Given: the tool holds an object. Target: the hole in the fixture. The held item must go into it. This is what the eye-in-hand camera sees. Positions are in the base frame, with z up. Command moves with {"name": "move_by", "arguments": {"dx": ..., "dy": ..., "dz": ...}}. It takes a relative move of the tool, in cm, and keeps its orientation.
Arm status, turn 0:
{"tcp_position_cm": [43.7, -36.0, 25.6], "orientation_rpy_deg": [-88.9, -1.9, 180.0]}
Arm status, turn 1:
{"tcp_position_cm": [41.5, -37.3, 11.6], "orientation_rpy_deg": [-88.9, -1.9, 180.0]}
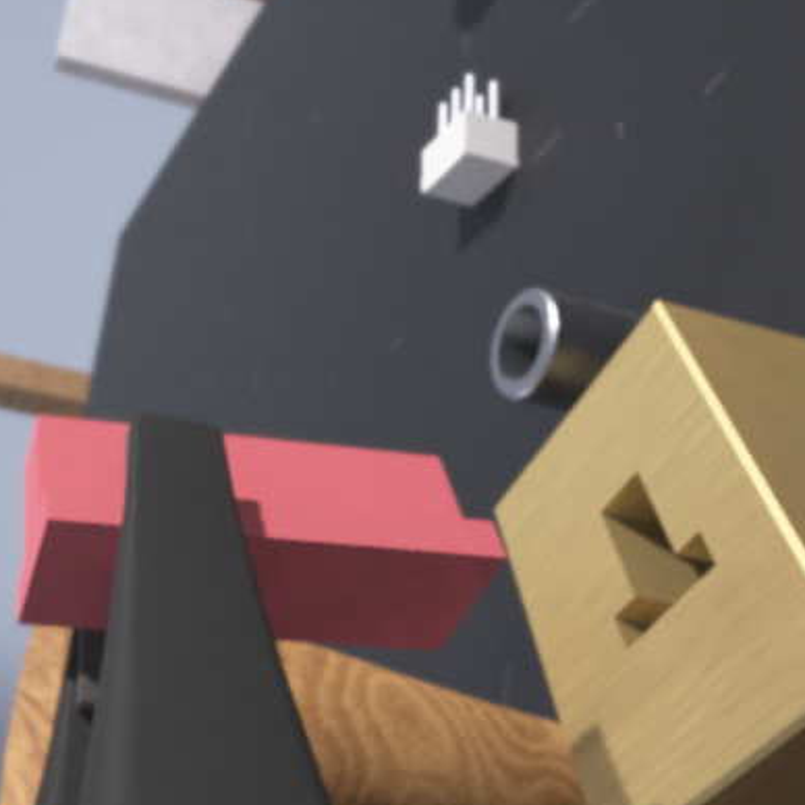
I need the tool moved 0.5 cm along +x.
{"name": "move_by", "arguments": {"dx": 0.5, "dy": 0.0, "dz": 0.0}}
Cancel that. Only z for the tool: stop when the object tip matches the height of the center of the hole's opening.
{"name": "move_by", "arguments": {"dx": 0.0, "dy": 0.0, "dz": -3.3}}
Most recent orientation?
[-88.9, -1.9, 180.0]
